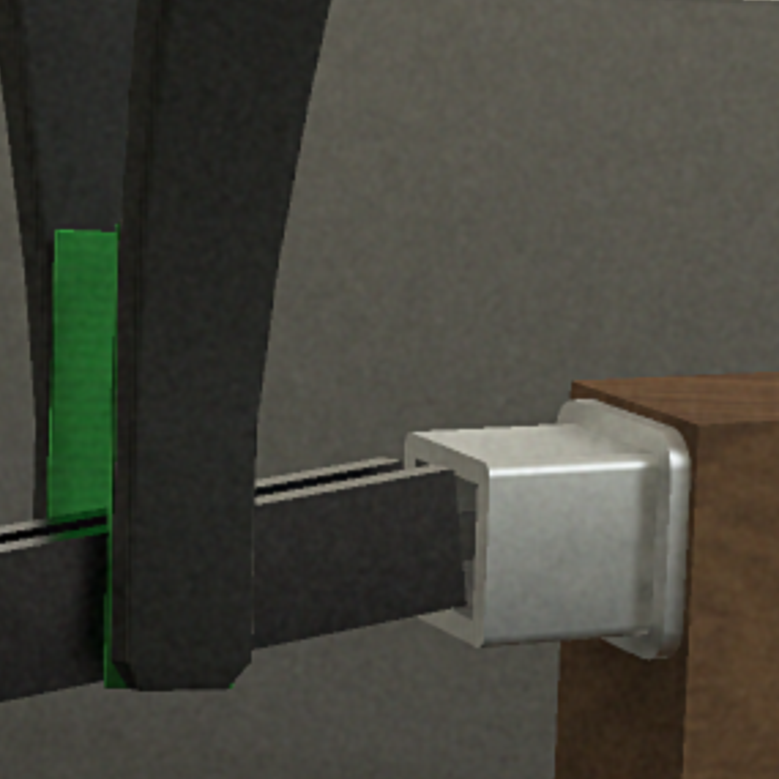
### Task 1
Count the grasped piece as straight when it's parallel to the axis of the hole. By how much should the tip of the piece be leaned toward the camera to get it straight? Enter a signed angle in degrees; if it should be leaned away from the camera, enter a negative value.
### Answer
5°

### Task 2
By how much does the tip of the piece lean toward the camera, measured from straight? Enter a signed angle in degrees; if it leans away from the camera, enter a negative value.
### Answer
-5°

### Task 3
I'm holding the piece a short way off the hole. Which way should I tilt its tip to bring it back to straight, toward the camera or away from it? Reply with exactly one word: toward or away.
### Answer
toward

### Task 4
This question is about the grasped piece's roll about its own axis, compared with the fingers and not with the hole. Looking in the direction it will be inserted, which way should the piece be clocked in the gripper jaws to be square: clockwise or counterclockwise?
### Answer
Counterclockwise

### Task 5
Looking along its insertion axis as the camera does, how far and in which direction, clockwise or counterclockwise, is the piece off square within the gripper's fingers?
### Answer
It's 4° clockwise off square in the fingers.

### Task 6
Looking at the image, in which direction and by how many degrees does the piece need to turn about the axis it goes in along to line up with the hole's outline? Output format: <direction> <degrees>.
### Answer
clockwise 6

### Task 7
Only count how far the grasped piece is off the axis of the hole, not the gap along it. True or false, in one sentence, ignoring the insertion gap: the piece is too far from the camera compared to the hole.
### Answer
False, it is not too far from the camera.

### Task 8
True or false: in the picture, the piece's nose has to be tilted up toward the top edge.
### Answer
False

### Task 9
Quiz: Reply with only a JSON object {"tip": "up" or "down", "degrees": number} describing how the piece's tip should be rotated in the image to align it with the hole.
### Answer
{"tip": "down", "degrees": 6}

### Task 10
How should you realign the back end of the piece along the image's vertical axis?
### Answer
Tilt it up

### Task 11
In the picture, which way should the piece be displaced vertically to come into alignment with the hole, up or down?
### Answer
Down

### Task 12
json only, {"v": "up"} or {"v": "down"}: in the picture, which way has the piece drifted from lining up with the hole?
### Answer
{"v": "up"}
